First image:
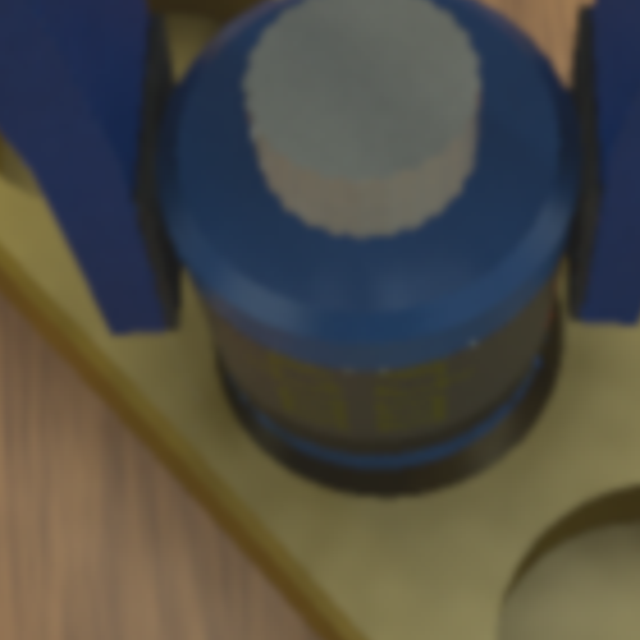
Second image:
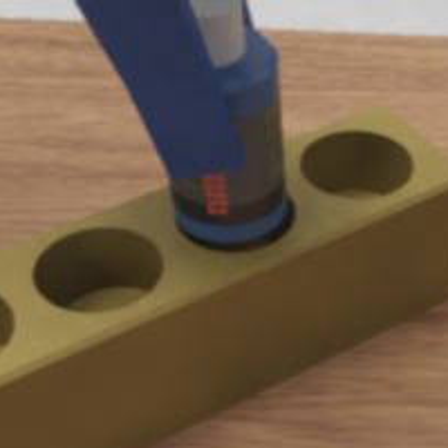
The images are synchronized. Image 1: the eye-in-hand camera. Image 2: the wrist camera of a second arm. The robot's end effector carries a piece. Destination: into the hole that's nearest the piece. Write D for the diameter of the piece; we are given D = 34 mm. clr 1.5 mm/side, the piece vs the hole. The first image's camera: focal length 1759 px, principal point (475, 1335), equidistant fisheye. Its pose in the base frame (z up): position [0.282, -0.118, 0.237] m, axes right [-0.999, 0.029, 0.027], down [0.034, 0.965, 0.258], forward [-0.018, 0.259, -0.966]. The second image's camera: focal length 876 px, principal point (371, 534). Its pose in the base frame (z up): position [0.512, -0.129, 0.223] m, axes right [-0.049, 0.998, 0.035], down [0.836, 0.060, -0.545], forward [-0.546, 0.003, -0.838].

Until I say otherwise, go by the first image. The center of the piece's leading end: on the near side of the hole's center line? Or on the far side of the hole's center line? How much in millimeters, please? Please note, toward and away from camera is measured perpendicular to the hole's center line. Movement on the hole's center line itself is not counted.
far side, 1.2 mm
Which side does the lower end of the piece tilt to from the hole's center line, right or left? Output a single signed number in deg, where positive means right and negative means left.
0
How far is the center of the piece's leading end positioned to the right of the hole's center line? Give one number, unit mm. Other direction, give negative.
-0.5
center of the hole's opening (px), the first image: (388, 333)
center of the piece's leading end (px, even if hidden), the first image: (382, 320)
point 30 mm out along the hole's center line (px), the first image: (381, 238)
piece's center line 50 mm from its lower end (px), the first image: (366, 136)
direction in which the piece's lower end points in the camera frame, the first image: [-0.03, -0.26, 0.97]
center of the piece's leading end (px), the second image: (230, 210)
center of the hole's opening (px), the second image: (235, 213)
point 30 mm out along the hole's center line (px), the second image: (225, 120)
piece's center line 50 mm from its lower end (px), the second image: (211, 45)
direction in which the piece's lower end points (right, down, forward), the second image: [-0.04, 0.54, 0.84]
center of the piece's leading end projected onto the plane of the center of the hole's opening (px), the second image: (231, 213)
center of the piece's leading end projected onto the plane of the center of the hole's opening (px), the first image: (382, 323)
